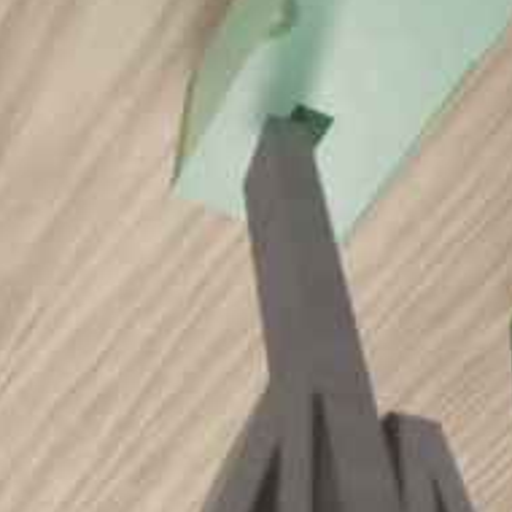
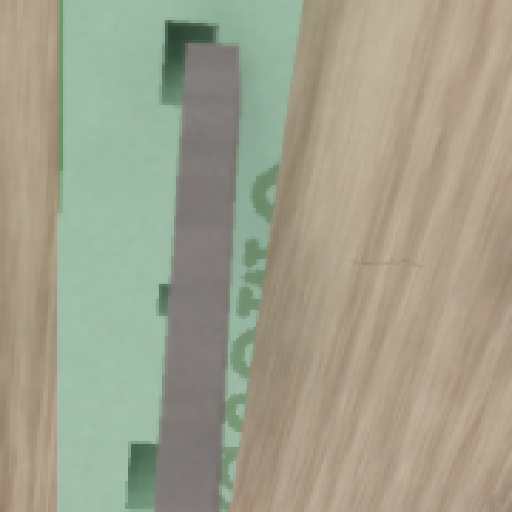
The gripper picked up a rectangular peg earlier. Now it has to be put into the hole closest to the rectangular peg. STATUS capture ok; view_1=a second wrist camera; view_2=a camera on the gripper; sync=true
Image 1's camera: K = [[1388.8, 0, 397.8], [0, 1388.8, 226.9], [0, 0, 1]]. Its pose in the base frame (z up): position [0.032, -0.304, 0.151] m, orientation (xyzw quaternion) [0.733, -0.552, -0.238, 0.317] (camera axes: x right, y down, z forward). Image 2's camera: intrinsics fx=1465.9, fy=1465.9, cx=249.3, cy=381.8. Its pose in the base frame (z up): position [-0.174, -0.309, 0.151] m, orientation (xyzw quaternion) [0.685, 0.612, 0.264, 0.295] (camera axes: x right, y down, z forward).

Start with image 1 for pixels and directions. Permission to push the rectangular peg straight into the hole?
Not yet. Swing the rectangular peg's tail end 7° to the left and 18° away from the viewer, pivoting on its tip. Turn it 6° clockwise, as seen from its tail end. Move the rectangular peg 2.9 mm to the right. Then push it straight in.

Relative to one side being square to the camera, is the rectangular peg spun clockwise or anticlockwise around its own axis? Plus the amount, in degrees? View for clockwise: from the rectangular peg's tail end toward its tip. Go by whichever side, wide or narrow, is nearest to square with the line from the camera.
28° clockwise
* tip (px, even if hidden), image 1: [274, 153]
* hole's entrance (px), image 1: [299, 138]
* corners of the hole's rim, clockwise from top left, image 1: [297, 102], [336, 118], [300, 171], [262, 157]
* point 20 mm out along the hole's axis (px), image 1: [290, 255]
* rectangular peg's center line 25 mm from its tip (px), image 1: [293, 255]
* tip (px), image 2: [214, 71]
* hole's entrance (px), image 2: [188, 65]
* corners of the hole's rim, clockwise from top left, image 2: [165, 20], [218, 24], [210, 108], [160, 104]
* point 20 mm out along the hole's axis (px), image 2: [182, 188]
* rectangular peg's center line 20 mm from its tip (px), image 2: [204, 242]
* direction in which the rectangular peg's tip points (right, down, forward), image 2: [0.04, -0.91, 0.41]
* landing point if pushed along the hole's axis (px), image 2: [214, 56]
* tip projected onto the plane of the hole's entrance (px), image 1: [275, 138]
